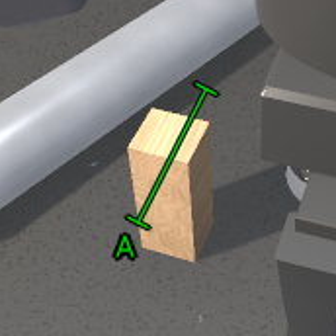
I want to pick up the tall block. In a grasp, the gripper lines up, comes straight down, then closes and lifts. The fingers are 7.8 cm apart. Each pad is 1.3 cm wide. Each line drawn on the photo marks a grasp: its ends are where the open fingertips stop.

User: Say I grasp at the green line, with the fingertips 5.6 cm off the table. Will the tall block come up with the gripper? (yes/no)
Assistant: yes
